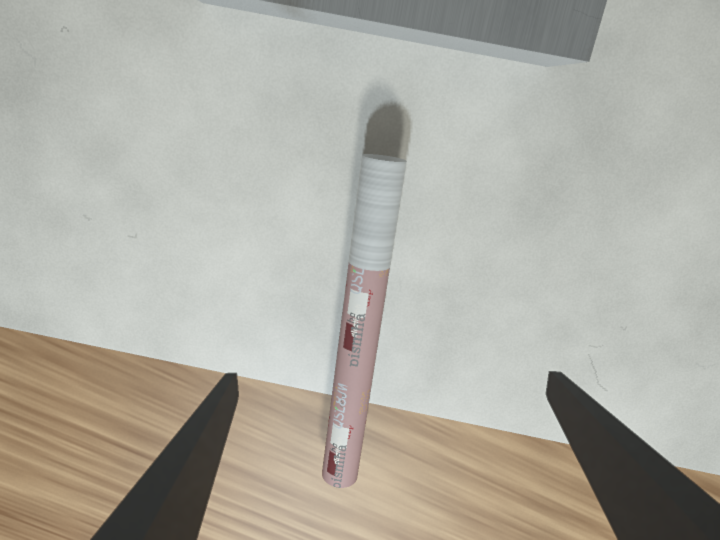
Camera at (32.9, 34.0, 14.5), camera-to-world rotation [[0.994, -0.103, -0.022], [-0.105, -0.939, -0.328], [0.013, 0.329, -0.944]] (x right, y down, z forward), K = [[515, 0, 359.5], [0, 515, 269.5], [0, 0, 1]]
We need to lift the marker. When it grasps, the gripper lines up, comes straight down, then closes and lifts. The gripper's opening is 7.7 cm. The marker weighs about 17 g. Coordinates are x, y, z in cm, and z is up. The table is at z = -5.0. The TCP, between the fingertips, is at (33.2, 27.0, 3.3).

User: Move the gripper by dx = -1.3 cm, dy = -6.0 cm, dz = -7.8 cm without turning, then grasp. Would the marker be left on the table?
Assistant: No.

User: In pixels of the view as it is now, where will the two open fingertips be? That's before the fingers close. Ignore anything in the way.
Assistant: (272, 409) and (451, 408)

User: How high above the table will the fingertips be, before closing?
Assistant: 0.5 cm

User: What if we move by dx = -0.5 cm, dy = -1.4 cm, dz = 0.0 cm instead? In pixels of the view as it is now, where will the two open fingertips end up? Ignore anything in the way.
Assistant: (229, 433) and (527, 431)

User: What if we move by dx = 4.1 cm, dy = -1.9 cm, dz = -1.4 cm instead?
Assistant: (401, 400) and (671, 399)

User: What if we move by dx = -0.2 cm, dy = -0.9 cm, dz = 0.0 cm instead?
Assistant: (235, 415) and (537, 413)

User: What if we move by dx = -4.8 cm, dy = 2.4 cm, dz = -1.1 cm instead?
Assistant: (41, 296) and (345, 296)
